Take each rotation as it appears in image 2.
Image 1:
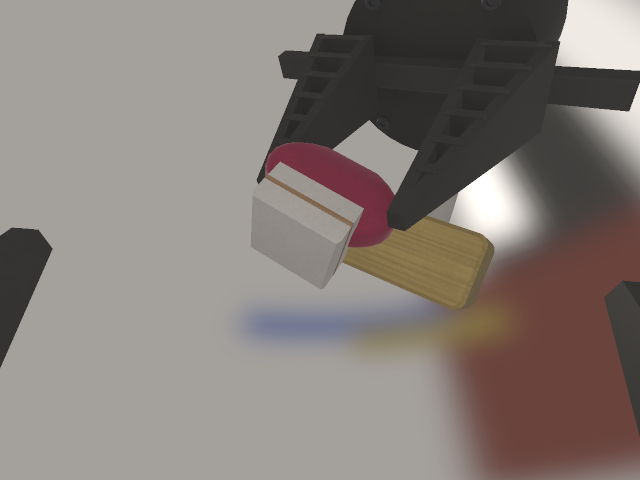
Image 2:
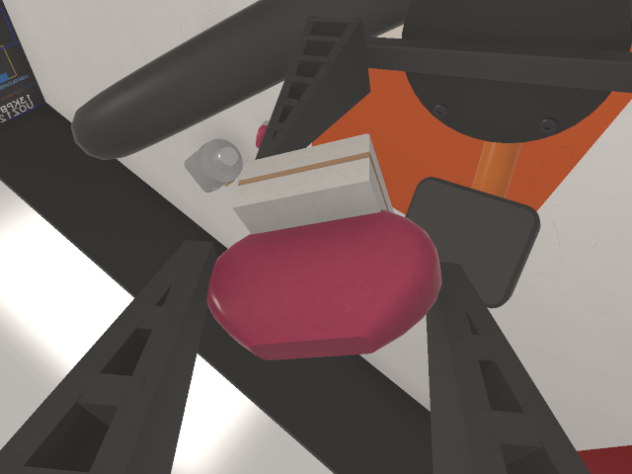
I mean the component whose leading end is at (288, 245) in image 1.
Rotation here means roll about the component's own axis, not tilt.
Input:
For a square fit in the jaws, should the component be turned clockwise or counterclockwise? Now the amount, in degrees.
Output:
22° clockwise

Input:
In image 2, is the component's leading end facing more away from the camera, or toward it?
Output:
Away
